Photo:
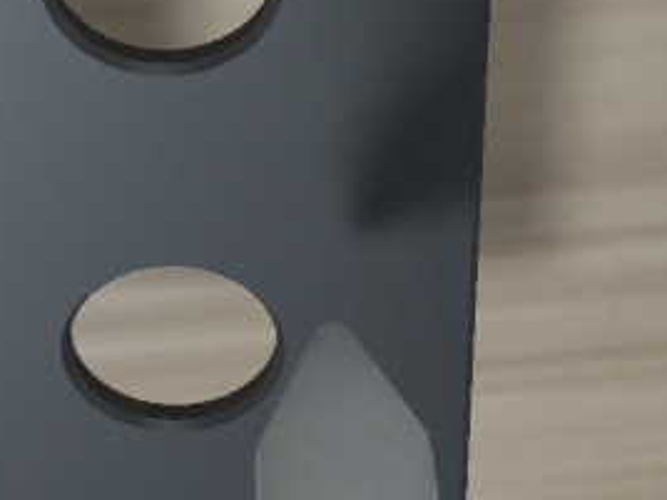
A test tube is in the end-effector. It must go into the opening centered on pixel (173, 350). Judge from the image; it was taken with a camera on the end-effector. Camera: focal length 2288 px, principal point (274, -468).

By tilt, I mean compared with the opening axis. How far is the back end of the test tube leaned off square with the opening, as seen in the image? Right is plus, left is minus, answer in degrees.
2.9°
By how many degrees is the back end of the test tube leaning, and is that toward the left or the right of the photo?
2.9°, toward the right.
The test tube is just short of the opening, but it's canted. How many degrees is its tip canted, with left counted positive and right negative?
+2.9°
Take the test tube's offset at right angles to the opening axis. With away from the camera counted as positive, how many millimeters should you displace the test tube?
6 mm
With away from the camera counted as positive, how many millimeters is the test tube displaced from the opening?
-6 mm
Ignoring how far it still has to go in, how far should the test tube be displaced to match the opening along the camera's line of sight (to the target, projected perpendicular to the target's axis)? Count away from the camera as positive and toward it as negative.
+6 mm
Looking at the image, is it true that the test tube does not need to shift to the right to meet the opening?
Yes
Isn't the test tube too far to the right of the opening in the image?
Yes
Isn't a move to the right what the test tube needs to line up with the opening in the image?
No
